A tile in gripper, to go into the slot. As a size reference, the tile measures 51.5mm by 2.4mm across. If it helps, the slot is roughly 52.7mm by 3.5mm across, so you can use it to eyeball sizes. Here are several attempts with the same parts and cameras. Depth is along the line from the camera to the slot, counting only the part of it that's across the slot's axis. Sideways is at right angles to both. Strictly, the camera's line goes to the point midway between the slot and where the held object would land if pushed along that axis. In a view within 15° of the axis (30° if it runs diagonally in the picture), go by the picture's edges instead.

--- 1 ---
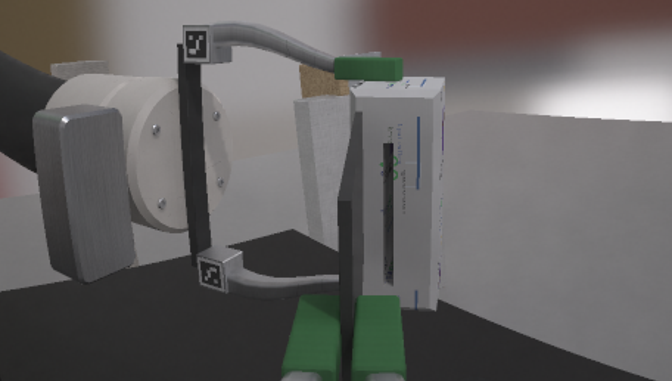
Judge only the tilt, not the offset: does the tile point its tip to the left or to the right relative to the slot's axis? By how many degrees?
left, 8.1 deg
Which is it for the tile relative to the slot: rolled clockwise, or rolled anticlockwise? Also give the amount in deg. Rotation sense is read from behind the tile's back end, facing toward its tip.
0.0 deg
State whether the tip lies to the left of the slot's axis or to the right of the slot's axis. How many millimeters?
left, 13.2 mm
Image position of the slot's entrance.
(388, 218)
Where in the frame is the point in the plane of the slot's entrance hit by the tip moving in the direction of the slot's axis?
(361, 184)

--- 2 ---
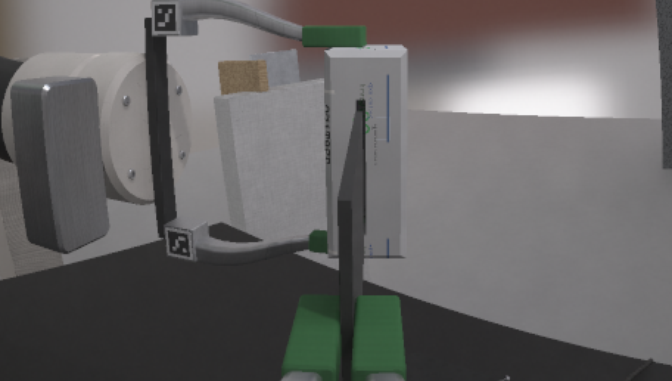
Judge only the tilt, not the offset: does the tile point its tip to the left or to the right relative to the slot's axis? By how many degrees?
0.0 deg
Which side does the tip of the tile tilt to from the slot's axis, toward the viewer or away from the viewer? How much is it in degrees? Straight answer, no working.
0.0 deg
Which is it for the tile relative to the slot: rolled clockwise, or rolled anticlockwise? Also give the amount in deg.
0.0 deg
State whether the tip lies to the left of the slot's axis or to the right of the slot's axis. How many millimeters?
0.0 mm
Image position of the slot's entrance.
(361, 169)
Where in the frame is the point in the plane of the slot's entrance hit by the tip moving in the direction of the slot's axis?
(361, 169)

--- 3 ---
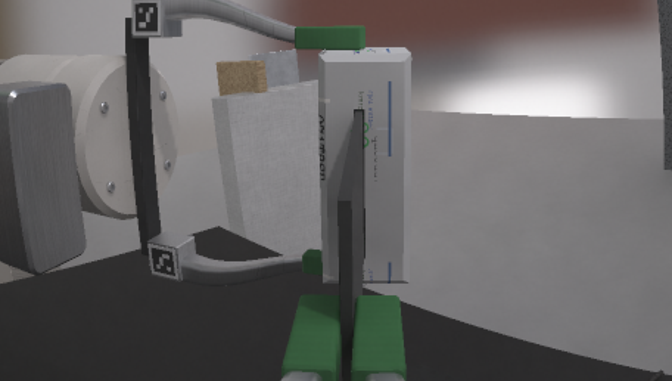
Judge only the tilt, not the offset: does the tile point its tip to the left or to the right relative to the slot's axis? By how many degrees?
0.0 deg
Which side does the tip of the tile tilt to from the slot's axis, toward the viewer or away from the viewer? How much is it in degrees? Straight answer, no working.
0.0 deg
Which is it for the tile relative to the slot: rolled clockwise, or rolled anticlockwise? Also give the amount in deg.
0.0 deg
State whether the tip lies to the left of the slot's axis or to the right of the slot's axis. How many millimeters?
0.0 mm
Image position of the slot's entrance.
(359, 187)
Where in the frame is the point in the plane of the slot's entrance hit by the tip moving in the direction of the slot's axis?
(359, 187)
